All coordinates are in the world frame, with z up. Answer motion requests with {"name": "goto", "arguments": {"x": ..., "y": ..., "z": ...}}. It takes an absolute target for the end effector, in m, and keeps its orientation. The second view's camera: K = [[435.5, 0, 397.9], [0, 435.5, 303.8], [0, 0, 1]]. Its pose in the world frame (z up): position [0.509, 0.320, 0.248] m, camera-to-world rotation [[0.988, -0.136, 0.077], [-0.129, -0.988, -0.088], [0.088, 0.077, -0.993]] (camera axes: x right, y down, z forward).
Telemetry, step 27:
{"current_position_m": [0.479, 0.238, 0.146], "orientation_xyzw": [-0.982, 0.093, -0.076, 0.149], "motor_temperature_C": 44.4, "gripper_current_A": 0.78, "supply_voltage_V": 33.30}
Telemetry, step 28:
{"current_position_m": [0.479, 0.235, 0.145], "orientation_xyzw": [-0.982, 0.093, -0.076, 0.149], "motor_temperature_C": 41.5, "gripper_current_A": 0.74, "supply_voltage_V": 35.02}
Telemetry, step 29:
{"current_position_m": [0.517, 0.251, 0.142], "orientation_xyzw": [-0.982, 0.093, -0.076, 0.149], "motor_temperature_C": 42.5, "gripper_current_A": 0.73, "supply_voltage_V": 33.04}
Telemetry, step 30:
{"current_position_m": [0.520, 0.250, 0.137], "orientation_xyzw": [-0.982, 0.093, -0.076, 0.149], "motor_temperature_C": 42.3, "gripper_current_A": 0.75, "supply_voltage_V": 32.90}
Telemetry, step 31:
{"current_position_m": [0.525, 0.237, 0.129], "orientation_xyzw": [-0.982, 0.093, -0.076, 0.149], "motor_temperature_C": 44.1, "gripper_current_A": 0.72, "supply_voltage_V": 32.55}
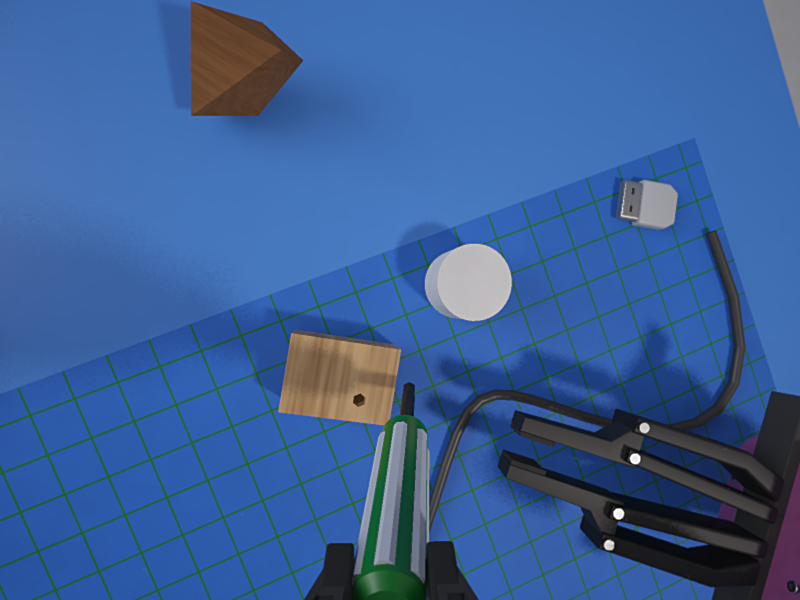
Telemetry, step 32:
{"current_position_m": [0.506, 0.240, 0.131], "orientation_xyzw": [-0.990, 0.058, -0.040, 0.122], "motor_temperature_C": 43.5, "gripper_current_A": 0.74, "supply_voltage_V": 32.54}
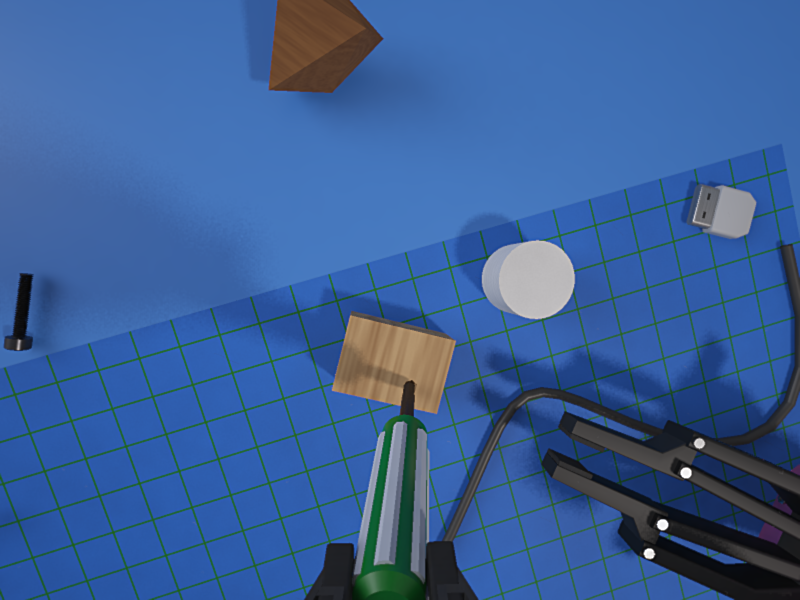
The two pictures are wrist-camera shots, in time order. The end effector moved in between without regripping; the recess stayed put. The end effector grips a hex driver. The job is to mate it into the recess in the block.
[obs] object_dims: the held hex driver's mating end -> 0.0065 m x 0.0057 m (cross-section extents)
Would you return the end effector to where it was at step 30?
{"name": "goto", "arguments": {"x": 0.520, "y": 0.250, "z": 0.137}}

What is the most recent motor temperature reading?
43.5 C
